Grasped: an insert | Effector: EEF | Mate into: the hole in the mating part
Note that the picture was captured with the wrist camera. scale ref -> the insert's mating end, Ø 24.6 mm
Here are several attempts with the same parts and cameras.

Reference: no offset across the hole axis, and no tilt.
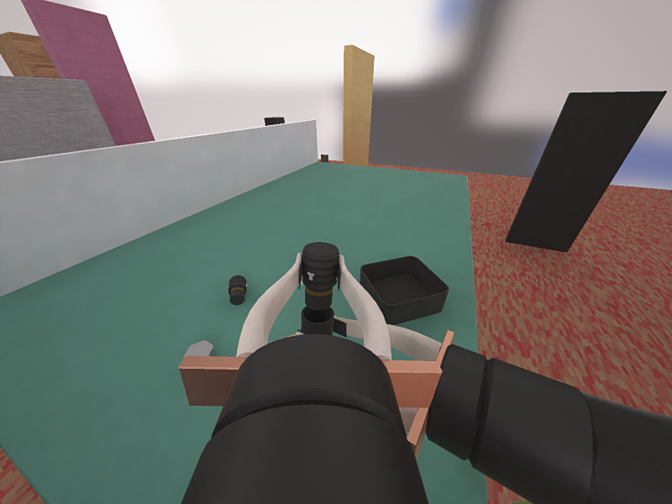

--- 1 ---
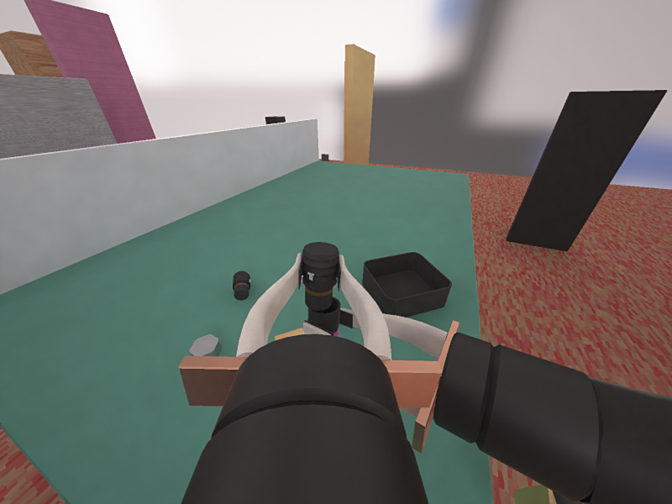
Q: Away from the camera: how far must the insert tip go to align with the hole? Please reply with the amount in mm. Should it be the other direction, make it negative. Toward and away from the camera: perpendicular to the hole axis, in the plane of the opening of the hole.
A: 5.7
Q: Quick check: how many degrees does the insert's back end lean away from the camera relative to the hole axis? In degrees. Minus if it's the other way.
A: 0
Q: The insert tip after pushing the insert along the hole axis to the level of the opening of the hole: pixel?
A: (318, 307)

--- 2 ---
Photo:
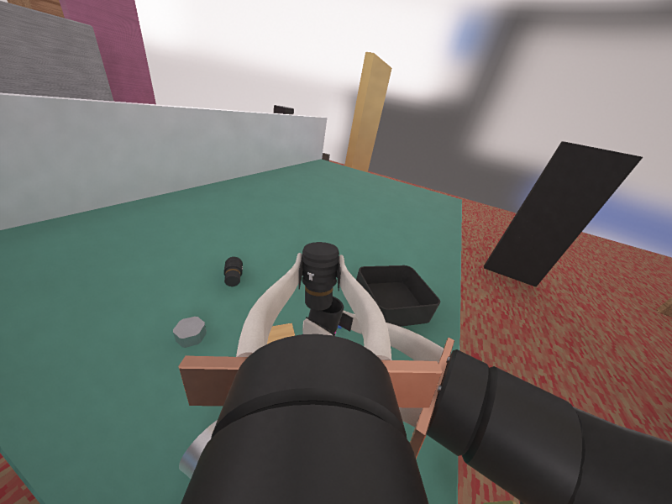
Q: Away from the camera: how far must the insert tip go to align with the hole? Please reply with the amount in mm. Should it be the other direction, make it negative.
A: 8.8
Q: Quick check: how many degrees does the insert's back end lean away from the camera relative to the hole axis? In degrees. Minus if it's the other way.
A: -1
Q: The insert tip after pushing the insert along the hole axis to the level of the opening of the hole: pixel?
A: (317, 306)

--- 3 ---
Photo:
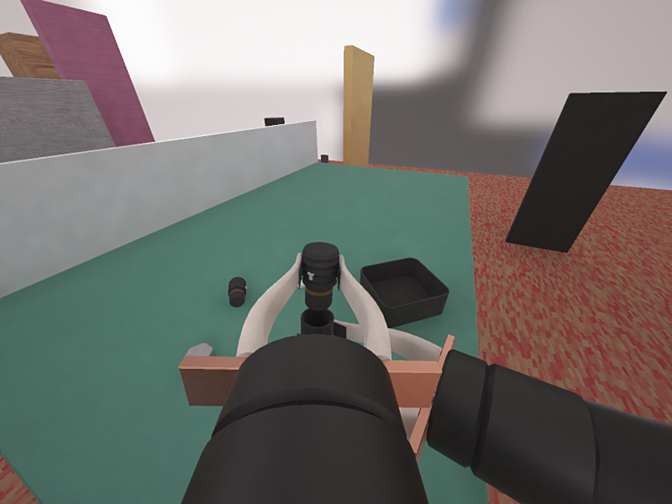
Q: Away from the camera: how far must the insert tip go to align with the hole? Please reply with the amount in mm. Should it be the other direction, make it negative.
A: -2.4
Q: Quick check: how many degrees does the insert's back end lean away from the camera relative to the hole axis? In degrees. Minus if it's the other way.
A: 0
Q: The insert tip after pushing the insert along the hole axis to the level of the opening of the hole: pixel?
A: (317, 315)

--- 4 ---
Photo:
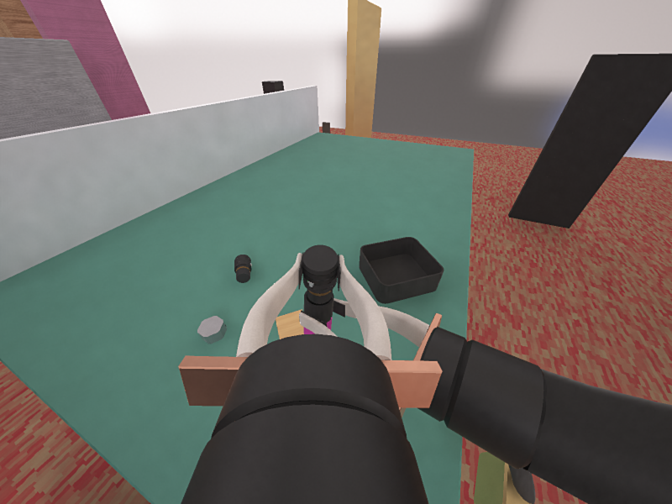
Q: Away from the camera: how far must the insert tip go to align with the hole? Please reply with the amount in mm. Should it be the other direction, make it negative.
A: 7.2
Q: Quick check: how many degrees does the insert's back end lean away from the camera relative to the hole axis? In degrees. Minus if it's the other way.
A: -17
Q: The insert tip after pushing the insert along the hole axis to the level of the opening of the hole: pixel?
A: (319, 301)

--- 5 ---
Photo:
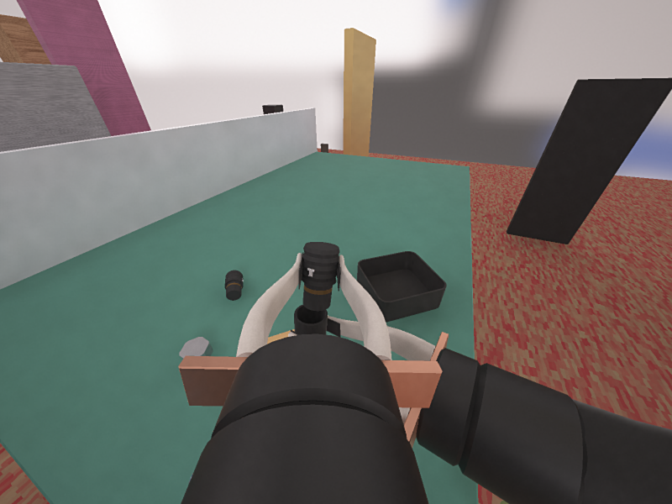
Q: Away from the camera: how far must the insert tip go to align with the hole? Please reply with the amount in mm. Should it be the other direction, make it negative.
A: 2.6
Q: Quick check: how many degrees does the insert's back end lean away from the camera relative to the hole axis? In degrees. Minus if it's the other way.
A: 11
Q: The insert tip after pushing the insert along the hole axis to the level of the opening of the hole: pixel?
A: (316, 315)
